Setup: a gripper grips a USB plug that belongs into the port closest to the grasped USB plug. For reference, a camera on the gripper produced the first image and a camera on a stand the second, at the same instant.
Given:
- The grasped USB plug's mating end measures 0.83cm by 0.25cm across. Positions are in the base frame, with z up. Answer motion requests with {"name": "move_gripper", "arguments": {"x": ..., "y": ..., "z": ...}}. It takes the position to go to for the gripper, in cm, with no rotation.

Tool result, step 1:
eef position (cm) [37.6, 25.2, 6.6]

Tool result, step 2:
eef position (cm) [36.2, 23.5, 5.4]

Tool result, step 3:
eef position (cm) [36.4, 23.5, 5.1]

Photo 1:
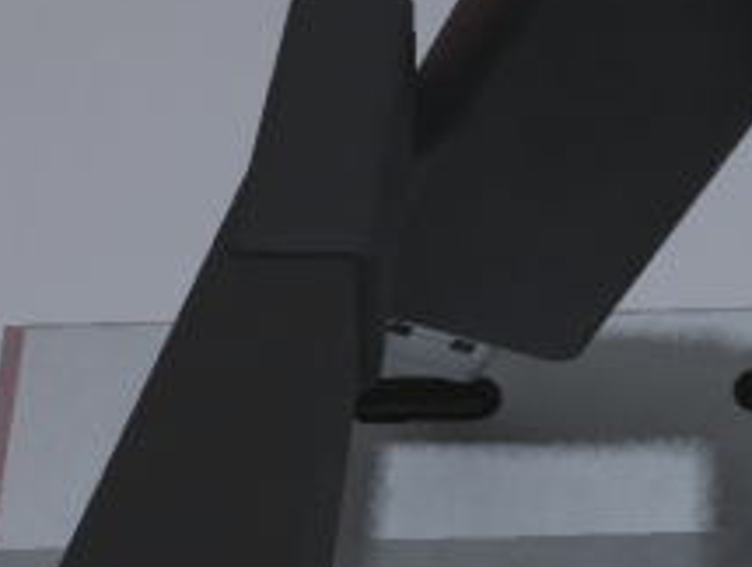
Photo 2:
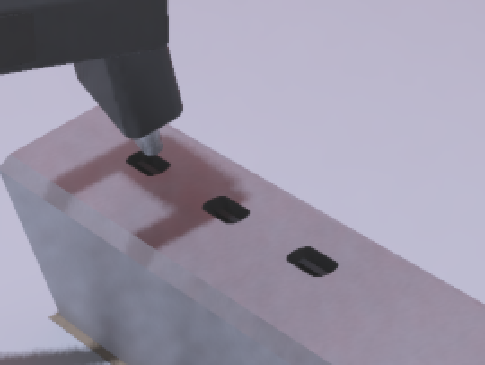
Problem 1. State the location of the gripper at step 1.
[37.6, 25.2, 6.6]
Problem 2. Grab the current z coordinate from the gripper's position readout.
5.1
